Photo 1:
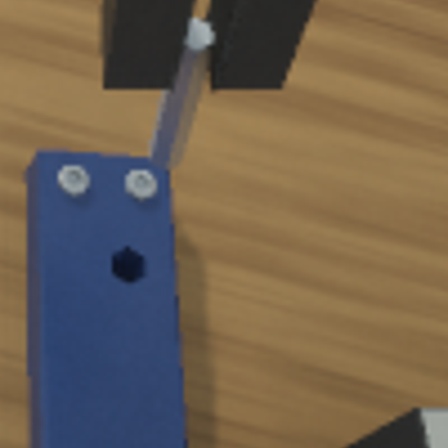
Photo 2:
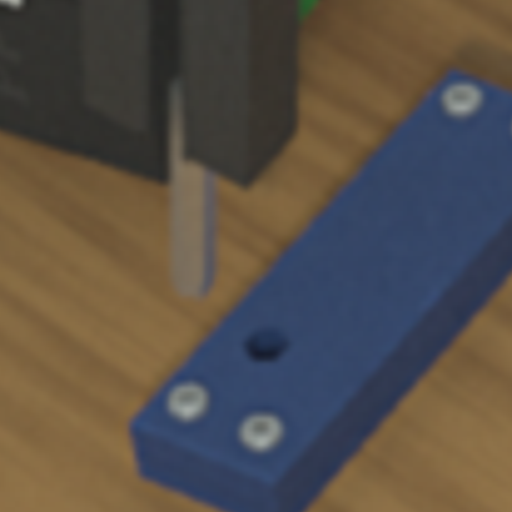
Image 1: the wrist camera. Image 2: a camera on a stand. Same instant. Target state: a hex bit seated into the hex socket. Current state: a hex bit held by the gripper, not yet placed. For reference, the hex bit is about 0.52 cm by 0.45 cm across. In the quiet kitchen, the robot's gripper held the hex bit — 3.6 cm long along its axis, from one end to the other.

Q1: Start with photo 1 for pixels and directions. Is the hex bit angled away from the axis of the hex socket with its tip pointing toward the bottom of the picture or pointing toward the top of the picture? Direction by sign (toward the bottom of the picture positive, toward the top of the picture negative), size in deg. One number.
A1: 1
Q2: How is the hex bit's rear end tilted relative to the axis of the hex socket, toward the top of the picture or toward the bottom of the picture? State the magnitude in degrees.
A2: 1° up
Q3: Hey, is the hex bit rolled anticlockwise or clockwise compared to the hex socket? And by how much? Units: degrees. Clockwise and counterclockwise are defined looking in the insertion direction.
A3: Can't tell exactly from this view: probably between 7° clockwise and 26° anticlockwise. I'd look again from closer, or from another side.
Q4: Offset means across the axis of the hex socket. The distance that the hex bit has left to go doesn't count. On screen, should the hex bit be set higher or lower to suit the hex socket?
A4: lower
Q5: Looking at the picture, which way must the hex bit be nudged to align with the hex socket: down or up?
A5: Down
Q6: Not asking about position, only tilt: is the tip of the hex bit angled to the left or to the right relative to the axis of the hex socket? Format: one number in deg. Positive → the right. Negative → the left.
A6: 10
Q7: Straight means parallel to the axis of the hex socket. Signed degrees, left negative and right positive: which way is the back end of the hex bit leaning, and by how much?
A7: -10°
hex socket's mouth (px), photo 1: (128,265)
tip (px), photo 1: (165,156)
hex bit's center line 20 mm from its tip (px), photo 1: (181,93)
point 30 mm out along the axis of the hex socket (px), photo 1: (186,192)
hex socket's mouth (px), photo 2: (266,345)
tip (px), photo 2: (193,284)
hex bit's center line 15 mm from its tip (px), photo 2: (193,202)
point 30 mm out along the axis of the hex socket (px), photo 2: (236,164)
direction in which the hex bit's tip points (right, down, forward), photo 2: [-0.12, 0.57, 0.81]
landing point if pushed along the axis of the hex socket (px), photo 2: (212,394)
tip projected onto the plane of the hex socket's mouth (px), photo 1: (131,203)
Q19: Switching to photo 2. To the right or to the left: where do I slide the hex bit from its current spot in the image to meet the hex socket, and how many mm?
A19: To the right, 7.5 mm
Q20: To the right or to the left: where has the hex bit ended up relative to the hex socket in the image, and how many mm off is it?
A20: To the left, 7.5 mm
